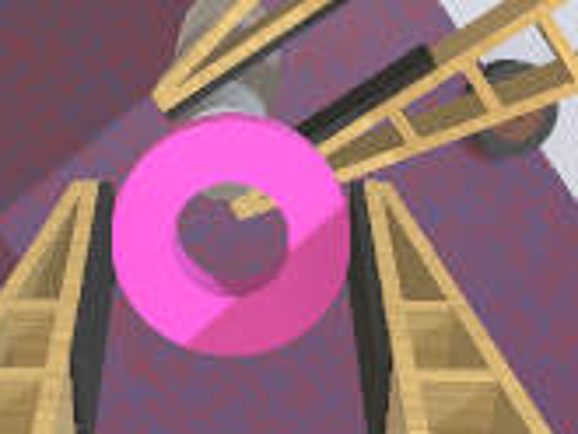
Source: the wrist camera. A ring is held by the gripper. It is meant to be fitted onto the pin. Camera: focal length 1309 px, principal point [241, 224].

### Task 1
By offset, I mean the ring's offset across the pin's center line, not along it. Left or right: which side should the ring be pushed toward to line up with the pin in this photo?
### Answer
left

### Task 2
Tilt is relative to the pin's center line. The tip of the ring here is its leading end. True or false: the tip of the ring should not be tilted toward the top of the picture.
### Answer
False

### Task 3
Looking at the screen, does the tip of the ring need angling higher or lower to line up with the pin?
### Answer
Higher

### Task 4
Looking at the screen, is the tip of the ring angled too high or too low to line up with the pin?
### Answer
Too low

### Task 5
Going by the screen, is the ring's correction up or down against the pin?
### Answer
The correction is up on the screen.

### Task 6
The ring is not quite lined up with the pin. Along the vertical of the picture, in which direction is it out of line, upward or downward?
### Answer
Downward

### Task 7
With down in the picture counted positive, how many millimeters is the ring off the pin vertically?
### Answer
7.3 mm
